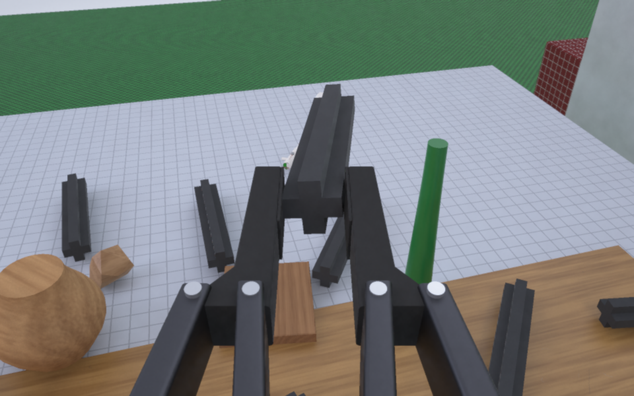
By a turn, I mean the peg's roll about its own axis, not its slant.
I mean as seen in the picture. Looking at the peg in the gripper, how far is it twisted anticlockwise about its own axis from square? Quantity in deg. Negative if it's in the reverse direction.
5
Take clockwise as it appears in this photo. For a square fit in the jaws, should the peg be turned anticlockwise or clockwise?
clockwise
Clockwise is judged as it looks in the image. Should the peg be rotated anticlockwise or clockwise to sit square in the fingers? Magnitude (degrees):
clockwise, 5°
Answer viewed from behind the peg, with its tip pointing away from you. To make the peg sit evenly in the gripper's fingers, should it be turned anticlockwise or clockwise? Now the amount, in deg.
clockwise, 5°
